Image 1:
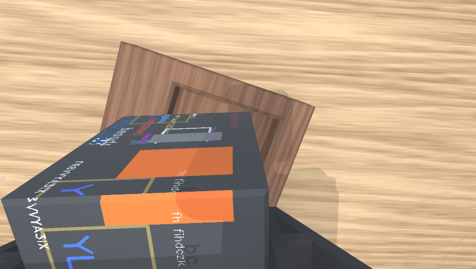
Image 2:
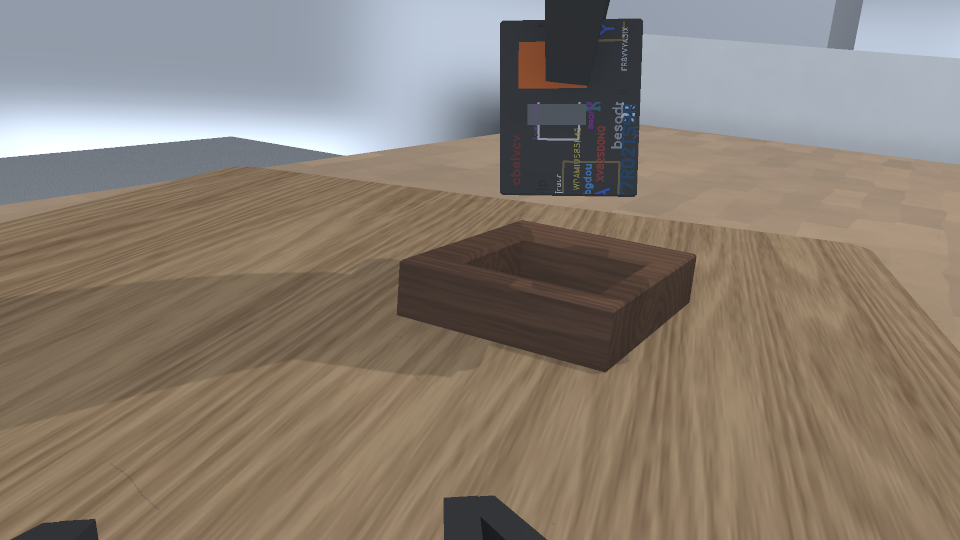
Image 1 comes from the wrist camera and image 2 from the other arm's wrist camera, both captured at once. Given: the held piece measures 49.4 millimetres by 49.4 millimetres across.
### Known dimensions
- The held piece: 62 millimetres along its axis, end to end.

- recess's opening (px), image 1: (212, 154)
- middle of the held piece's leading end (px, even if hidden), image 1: (192, 170)
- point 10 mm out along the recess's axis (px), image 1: (211, 160)
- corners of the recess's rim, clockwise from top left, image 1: (174, 85), (280, 120), (245, 215), (146, 187)
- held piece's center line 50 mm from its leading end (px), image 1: (164, 258)
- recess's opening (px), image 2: (555, 260)
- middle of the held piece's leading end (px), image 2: (570, 187)
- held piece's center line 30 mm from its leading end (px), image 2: (572, 109)
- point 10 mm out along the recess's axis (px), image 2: (558, 236)
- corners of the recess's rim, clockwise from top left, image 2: (457, 260), (524, 236), (647, 261), (595, 292)
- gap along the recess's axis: 28.4 mm
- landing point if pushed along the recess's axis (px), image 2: (562, 257)
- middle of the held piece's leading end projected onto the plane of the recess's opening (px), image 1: (199, 150)

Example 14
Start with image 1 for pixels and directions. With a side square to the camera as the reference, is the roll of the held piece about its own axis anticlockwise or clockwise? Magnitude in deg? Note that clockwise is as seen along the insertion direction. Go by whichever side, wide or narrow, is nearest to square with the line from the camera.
anticlockwise, 21°

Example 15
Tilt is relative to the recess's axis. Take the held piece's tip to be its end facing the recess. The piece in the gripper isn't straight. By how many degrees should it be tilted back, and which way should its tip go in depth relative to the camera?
6°, tip away from the camera

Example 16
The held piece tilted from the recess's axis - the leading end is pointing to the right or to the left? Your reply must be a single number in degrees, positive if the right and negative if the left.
0

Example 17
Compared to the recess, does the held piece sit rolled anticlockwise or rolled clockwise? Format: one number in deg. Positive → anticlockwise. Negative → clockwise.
+21

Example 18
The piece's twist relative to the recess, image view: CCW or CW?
CCW

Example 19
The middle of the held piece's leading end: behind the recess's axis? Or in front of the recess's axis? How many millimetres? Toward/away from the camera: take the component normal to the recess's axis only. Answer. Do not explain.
in front, 0.3 mm
